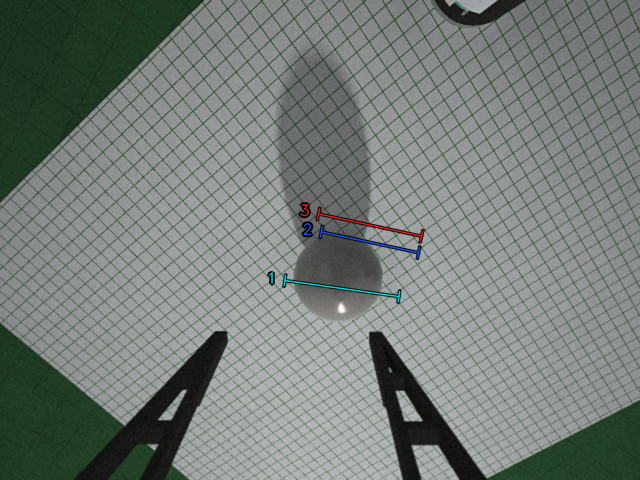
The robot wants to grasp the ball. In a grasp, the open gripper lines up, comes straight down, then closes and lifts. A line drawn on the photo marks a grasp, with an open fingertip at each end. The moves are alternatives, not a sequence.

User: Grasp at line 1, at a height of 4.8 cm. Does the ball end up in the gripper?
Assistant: No.

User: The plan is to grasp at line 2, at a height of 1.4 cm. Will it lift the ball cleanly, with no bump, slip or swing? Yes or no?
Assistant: No
